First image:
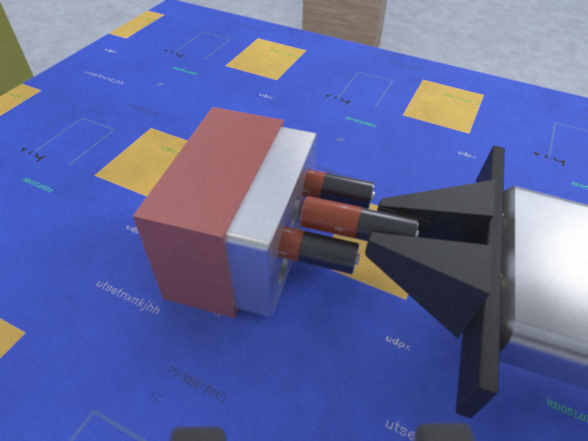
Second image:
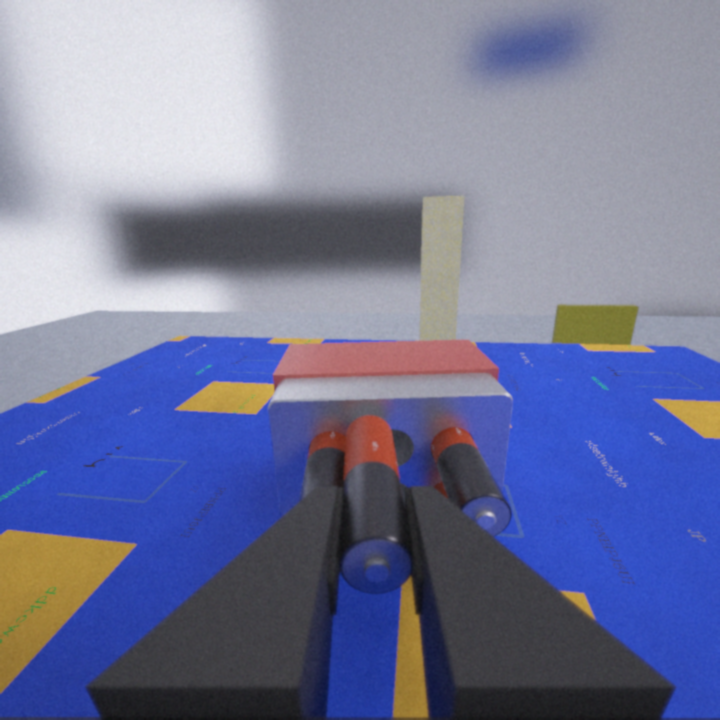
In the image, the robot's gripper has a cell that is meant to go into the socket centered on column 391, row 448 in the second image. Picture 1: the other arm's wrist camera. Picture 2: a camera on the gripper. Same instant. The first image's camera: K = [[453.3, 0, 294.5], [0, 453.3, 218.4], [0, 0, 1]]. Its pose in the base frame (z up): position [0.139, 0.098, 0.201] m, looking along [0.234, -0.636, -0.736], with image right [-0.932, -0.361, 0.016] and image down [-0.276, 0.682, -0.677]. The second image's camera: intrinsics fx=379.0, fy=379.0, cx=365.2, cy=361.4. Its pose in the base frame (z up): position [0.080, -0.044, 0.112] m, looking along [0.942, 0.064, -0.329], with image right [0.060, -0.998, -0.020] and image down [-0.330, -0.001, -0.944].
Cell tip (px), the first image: (304, 211)
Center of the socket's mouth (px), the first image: (295, 210)
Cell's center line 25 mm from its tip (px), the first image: (358, 223)
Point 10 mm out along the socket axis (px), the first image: (315, 214)
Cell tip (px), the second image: (369, 435)
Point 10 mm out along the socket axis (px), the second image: (394, 466)
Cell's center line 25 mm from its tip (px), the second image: (372, 484)
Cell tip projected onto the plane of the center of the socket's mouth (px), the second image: (368, 425)
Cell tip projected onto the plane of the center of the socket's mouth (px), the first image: (291, 208)
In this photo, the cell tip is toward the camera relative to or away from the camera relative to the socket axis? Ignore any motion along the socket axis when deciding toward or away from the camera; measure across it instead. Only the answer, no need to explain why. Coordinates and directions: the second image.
Toward
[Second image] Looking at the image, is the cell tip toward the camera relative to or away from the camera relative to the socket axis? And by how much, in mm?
9.9 mm toward
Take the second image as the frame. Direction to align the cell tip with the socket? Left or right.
Right
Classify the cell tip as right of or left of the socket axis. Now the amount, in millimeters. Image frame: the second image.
6.8 mm left
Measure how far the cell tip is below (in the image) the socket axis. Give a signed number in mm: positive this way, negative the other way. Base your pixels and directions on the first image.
-0.5
